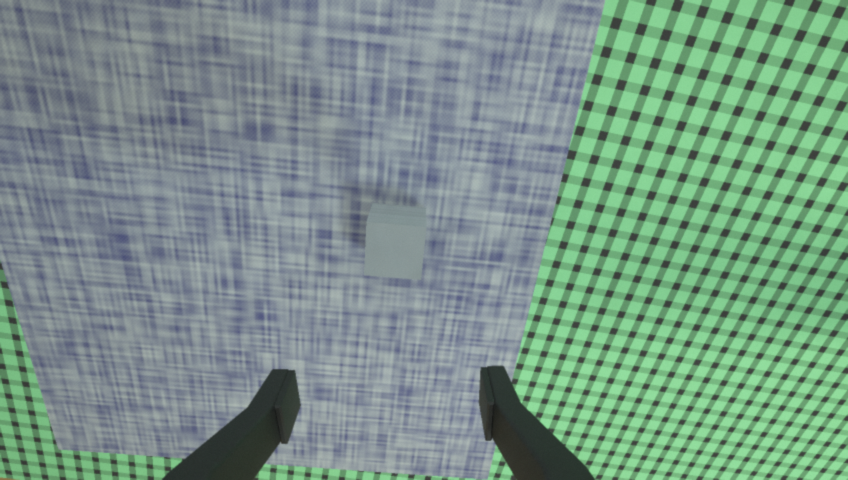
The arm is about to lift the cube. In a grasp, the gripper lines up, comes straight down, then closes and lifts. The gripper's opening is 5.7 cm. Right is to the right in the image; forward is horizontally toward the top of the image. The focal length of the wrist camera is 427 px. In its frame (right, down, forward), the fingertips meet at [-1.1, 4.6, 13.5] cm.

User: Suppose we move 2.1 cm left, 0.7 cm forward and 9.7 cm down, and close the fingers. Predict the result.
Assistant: A finger hits the cube on the way in.

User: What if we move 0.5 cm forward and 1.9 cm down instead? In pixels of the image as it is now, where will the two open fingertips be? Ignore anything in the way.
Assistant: [311, 338] and [472, 335]

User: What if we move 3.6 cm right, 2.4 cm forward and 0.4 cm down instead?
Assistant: [410, 314] and [599, 311]
